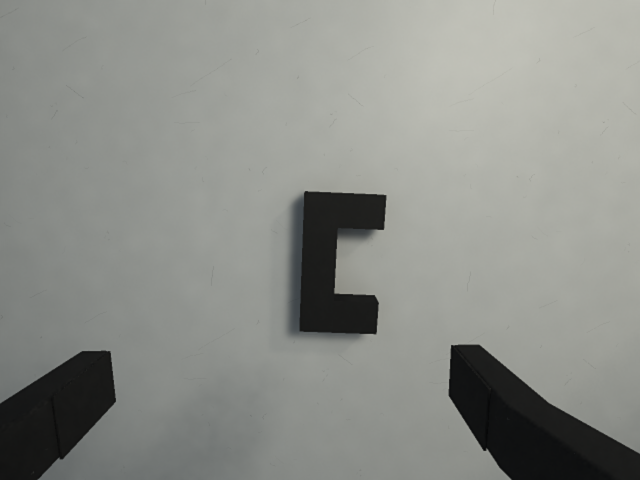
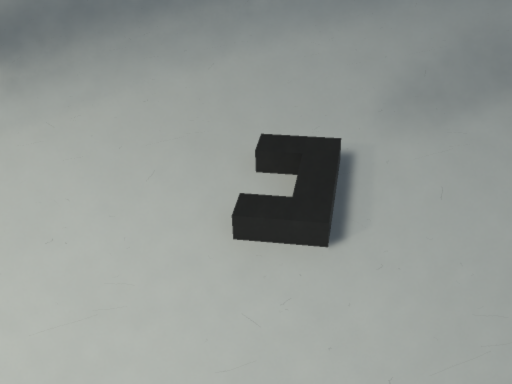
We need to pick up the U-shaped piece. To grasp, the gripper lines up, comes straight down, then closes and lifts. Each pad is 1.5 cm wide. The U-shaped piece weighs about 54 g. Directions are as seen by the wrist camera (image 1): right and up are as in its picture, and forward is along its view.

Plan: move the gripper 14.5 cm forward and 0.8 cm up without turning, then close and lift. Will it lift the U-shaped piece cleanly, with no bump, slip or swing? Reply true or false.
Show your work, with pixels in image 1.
Open fingertips: [237, 282] and [372, 280]
Their height above the table: 0.9 cm
Way in: clear.
The fingers overlap it by 0.7 cm from their tips.
Width at the pads: 2.4 cm
Once gripped, the pads press on it head-on.
Weight: about 54 g
Center of mass: [333, 262], 1.7 cm horizontally from the middle of where it's gripped
The pads can hold that.
Answer: true

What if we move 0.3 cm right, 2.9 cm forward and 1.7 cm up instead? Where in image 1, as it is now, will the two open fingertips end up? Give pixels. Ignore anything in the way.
[169, 297] and [427, 293]

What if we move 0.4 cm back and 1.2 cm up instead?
[103, 336] and [455, 330]

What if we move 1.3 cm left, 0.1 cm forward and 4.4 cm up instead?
[68, 218] and [400, 213]

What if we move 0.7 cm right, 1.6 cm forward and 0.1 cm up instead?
[164, 352] and [452, 347]

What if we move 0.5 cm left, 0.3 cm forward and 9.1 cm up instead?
[102, 56] and [427, 54]

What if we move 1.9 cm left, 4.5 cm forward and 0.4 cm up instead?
[132, 322] and [362, 318]

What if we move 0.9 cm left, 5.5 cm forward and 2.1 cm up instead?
[167, 278] and [382, 274]

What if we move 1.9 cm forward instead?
[148, 353] and [427, 348]
